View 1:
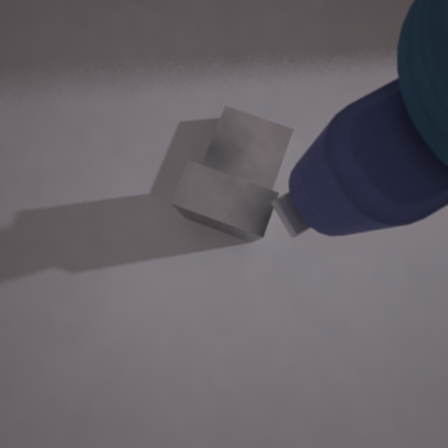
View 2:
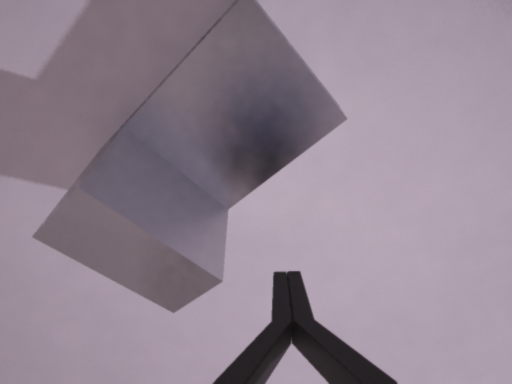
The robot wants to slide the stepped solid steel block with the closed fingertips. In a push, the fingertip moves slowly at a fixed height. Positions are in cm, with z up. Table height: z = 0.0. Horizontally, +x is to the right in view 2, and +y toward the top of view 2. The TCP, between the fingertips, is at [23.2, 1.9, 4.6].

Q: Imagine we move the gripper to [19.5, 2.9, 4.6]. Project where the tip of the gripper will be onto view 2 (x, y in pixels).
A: [186, 267]

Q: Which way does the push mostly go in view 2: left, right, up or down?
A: left

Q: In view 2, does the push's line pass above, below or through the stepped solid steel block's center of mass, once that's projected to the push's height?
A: Below it

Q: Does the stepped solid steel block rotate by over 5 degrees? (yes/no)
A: yes
